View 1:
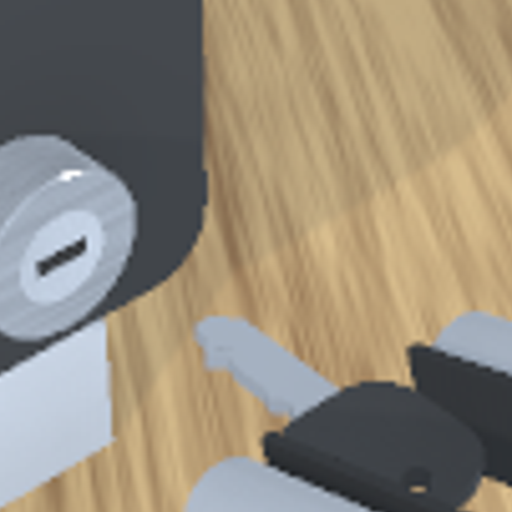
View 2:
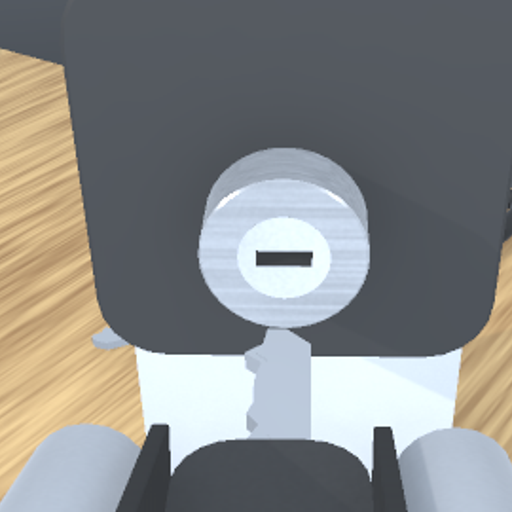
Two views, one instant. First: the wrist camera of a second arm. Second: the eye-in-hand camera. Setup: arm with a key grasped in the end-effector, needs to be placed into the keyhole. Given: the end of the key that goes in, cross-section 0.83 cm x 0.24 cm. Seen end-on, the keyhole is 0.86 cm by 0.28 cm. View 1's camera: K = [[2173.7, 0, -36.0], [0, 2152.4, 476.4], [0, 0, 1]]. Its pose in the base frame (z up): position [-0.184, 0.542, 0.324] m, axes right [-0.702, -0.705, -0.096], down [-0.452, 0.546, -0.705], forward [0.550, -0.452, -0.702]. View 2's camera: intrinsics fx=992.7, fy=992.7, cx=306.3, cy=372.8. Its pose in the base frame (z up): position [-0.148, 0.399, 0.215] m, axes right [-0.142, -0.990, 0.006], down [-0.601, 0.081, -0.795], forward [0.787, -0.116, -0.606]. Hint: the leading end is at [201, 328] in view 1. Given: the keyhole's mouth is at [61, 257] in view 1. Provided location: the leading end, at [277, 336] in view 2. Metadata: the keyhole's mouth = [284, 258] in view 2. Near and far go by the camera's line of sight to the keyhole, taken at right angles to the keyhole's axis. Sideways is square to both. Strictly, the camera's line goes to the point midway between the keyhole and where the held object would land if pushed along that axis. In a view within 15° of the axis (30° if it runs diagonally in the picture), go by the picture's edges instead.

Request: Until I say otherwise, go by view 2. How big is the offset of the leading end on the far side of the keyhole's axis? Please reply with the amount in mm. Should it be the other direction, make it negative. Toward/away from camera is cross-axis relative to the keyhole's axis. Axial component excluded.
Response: -5.9
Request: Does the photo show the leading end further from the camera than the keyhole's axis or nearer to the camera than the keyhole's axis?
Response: Nearer
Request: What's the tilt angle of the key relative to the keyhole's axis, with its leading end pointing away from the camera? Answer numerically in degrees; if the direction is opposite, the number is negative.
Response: -1
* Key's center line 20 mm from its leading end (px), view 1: [312, 411]
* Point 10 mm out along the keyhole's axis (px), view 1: [108, 292]
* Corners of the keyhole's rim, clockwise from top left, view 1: [35, 263], [86, 235], [87, 251], [37, 278]
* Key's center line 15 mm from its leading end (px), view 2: [274, 415]
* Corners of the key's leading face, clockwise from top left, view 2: [267, 329], [287, 329], [287, 344], [267, 344]
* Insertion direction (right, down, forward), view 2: [0.01, -0.61, 0.80]
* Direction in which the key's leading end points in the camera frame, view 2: [0.00, -0.63, 0.78]
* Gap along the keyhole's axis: 29.0 mm
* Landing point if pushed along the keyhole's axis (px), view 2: [284, 224]
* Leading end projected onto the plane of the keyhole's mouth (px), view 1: [59, 222]
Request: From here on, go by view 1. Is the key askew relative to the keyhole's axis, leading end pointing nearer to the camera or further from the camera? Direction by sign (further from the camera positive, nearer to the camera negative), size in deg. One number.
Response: -1
